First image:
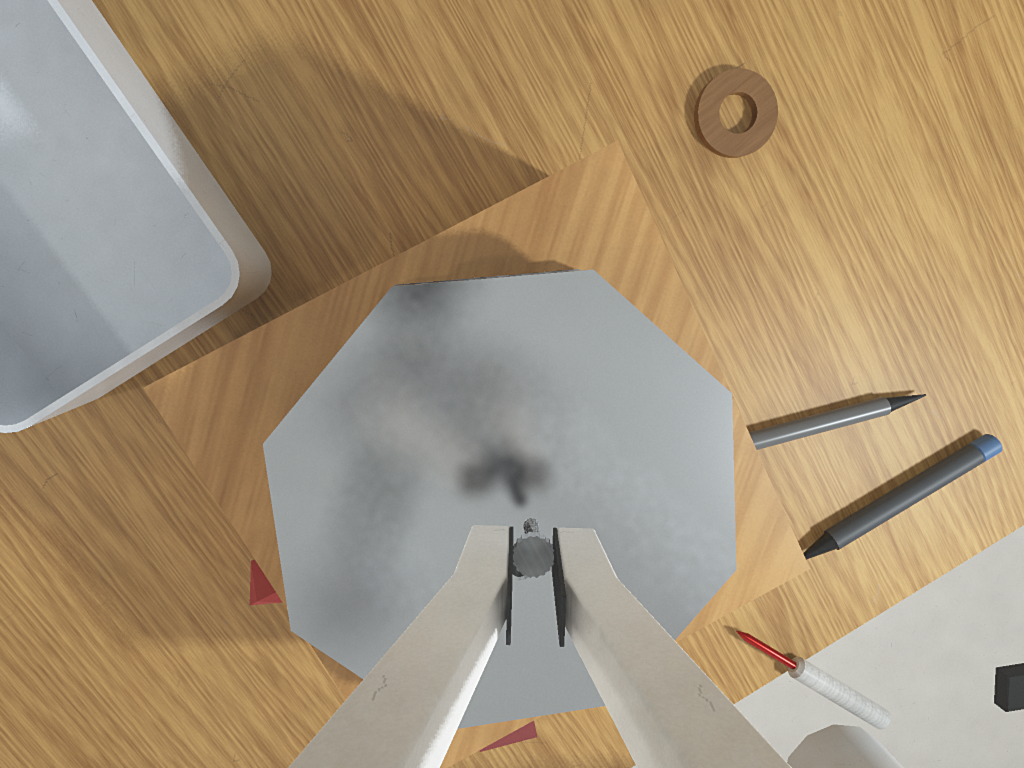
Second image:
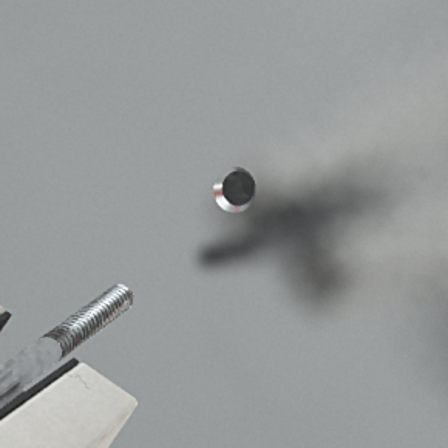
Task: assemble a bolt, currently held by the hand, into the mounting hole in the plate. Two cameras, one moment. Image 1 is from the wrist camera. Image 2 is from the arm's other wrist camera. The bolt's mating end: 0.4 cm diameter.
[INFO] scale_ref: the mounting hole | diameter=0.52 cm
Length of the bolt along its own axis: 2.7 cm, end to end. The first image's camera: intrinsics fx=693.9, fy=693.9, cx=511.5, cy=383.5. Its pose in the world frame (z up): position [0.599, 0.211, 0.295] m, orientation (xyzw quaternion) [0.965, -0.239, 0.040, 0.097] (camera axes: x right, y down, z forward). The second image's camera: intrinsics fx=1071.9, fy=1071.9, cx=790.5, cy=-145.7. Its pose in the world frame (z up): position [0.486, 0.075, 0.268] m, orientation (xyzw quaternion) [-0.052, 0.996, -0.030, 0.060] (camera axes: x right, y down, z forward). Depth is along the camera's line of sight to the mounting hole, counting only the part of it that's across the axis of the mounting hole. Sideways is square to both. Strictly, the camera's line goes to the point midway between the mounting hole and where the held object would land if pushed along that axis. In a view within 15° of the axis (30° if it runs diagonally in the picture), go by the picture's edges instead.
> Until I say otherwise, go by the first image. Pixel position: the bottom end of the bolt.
(531,524)
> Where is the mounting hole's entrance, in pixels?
(520,569)
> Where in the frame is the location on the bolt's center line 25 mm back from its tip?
(533,554)
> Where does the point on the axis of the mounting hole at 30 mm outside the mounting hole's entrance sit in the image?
(537,623)
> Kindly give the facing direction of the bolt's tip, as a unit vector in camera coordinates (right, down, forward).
[0.01, -0.06, 1.00]
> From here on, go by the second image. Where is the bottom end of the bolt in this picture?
(121,296)
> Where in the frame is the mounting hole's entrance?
(234,189)
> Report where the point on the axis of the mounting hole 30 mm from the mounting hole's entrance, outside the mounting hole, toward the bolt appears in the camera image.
(79,249)
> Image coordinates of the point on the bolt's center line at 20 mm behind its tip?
(9,378)
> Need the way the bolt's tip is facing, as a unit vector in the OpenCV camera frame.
[0.07, -0.09, 0.99]
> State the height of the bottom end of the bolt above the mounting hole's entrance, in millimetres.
9.3 mm
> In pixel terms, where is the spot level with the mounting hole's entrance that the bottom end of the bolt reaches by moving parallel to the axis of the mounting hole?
(167,275)
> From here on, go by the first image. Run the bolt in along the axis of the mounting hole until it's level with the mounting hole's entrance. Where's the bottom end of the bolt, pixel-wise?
(525,512)
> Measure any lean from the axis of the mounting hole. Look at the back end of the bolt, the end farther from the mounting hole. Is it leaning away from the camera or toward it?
Toward it
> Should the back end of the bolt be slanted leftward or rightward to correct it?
It should be slanted rightward.
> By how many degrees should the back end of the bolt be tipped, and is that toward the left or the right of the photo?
5°, toward the right.
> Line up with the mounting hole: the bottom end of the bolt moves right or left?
Left
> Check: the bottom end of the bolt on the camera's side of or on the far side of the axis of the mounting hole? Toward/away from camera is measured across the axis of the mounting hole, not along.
Camera's side
